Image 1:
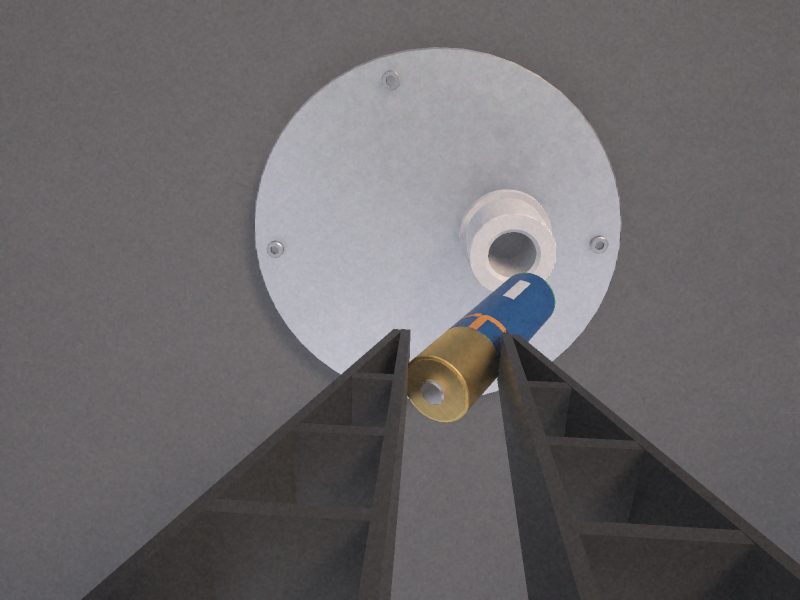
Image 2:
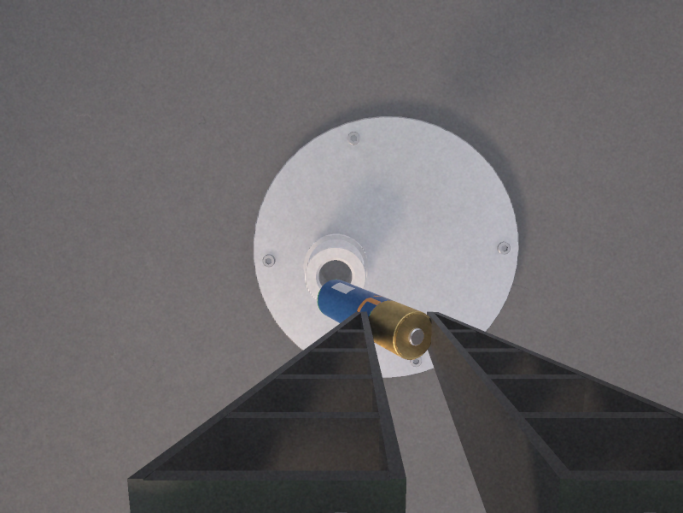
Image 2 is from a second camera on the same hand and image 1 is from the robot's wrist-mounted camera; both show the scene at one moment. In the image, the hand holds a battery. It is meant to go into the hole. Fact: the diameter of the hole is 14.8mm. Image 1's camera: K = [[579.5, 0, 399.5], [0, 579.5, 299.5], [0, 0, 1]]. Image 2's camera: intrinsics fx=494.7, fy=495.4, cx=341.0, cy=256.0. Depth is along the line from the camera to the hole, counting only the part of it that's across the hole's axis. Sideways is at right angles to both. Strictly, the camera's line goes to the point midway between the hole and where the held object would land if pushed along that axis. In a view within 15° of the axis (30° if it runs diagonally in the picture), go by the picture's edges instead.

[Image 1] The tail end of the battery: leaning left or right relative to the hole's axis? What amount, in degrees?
26° left
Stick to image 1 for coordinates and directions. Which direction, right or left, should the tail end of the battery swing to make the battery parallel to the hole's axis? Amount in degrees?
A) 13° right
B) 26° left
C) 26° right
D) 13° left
C
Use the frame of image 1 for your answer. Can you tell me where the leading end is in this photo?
(528, 298)
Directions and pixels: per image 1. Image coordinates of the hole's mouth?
(512, 256)
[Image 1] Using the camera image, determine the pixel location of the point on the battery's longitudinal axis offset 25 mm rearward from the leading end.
(488, 337)
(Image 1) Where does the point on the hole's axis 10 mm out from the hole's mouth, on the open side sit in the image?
(516, 267)
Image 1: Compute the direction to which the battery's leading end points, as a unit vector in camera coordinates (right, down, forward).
[0.53, -0.35, 0.78]
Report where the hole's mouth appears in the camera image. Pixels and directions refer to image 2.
(335, 277)
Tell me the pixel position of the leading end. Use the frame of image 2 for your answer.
(334, 297)
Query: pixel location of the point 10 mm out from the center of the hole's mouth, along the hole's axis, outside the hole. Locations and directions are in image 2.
(335, 282)
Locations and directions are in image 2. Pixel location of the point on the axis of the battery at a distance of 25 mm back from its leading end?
(369, 314)
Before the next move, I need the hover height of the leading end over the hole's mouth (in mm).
33
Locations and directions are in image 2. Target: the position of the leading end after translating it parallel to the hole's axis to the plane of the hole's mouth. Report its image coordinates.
(335, 277)
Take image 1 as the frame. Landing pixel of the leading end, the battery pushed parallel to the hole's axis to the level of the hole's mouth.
(513, 256)
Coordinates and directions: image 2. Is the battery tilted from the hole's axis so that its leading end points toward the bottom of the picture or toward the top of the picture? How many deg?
2° down
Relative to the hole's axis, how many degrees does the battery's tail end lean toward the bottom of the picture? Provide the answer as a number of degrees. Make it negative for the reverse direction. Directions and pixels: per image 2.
-2
